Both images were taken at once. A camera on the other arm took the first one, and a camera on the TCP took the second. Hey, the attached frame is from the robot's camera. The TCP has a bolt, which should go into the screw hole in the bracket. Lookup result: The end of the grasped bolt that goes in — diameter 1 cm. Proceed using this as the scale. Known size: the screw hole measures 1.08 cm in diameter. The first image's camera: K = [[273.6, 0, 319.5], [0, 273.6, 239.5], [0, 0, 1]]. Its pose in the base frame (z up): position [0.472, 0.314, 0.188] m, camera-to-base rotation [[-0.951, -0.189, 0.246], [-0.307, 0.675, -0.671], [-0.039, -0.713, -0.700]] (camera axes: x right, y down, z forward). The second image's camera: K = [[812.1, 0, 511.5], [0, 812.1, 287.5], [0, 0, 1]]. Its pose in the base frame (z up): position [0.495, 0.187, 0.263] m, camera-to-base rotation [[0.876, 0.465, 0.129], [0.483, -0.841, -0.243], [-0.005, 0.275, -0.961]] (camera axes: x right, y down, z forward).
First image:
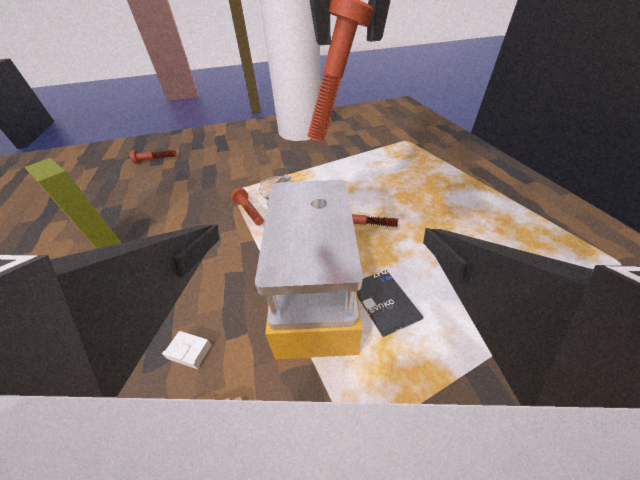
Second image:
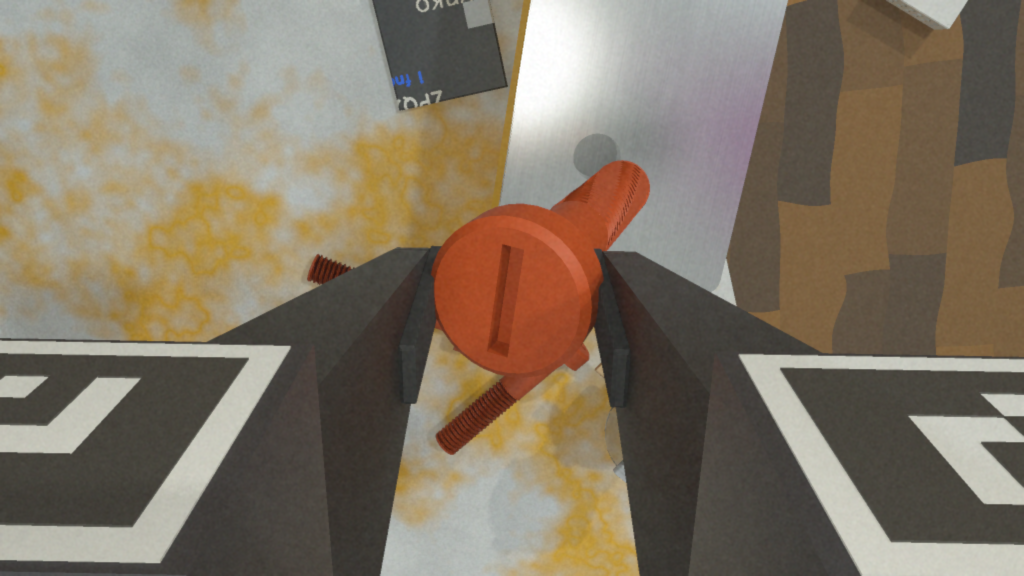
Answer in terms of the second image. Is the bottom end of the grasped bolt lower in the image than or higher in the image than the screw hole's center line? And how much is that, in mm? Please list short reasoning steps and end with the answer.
Tip at (622, 187), screw hole at (597, 157)
Gap along the axis ≈ 44.7 mm
Pushed straight in, it lands at (597, 156)
Its miss has a component of 1.0 px up in the image
Scale that way ≈ 4.44 px/mm
Offset = 1.0 / 4.44 = 0.2 mm
=> 0.2 mm higher
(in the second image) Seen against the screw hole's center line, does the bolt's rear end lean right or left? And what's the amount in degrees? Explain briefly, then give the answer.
Tip at (622, 187)
50 mm back along its center line: (531, 276)
If it were straight, that would be at (678, 255)
The difference has a component of 142.8 px left
At about 8.55 px/mm, that's 142.8 / 8.55 = 16.7 mm
Its rear end leans asin(16.7 / 50) = 20° that way, so its tip points right
=> 20 degrees left
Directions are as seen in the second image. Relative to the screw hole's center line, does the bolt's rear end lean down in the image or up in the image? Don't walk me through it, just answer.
Down
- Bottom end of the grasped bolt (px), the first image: (315, 138)
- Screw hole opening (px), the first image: (319, 203)
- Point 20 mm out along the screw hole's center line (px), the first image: (317, 177)
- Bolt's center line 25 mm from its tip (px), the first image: (329, 88)
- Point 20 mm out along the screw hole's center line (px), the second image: (606, 169)
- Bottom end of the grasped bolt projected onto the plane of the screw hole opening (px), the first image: (319, 203)
